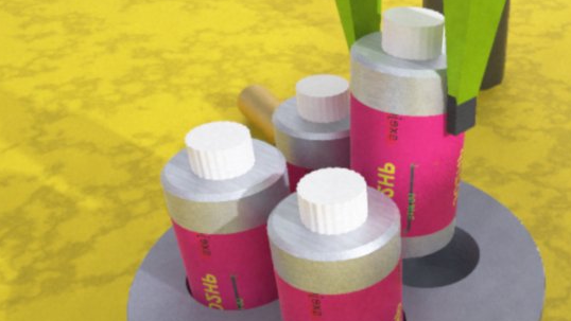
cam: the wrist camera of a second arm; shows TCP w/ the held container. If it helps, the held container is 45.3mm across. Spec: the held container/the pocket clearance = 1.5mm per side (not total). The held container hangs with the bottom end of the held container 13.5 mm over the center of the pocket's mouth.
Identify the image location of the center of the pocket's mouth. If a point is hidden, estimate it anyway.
(427, 252)

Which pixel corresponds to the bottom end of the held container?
(402, 229)

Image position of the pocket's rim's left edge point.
(373, 252)

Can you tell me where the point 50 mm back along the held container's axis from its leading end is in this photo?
(408, 127)

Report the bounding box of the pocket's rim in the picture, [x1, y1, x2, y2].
[373, 220, 479, 288]

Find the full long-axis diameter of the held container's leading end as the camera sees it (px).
94 px

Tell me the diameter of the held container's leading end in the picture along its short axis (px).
54 px

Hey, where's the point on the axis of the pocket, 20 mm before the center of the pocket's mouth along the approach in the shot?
(427, 216)

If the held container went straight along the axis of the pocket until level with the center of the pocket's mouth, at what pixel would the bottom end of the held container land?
(402, 253)

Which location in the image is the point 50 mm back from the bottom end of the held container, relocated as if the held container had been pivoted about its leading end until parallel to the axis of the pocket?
(400, 129)

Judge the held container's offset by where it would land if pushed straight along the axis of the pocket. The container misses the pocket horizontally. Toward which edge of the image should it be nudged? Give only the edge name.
right

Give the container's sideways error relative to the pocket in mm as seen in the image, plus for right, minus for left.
-10.9 mm

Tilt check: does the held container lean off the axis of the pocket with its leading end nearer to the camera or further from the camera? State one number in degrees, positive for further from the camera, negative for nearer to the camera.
-2

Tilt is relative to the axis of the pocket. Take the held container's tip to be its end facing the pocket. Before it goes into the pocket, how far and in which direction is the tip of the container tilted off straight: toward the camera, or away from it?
2° toward the camera

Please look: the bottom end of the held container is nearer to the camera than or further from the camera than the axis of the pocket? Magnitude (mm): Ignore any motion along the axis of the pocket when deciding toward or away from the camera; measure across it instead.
Nearer, 0.5 mm

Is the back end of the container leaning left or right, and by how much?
Right, 3°

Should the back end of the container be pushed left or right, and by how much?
Left, 3°
